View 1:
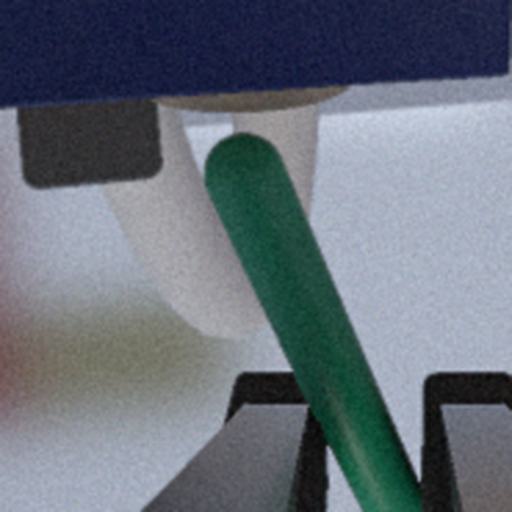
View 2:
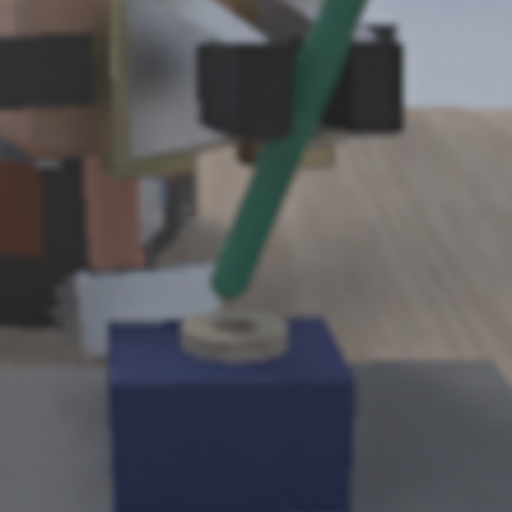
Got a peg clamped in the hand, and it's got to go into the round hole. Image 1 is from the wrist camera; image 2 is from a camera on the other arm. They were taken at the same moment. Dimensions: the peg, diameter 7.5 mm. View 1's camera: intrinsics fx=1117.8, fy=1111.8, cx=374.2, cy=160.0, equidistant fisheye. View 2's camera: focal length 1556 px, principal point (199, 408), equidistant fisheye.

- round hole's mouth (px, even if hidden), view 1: (245, 81)
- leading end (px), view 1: (229, 140)
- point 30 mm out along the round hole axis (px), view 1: (258, 370)
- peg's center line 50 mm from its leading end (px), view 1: (392, 499)
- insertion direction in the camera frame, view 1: [0.00, -0.94, -0.34]
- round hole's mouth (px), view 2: (234, 325)
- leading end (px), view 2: (222, 298)
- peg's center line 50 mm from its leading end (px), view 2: (324, 52)
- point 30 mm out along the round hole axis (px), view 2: (236, 166)
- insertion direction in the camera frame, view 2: [-0.01, 0.93, 0.36]
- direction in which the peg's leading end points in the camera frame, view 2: [-0.35, 0.83, 0.43]
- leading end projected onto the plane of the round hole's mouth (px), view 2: (222, 320)
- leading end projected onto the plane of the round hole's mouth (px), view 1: (227, 93)
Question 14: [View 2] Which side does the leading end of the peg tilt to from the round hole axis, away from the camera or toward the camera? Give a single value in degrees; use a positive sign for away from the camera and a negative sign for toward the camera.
5.9
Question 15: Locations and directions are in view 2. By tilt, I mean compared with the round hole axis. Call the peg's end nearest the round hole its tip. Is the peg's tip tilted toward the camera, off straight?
No.
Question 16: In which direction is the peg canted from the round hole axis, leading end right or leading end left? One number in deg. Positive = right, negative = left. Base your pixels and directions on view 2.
-20.1
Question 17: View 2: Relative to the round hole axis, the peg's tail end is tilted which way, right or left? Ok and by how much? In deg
right, 20.1 degrees
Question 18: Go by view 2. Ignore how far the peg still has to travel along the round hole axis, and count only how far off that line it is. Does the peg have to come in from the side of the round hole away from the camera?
Yes
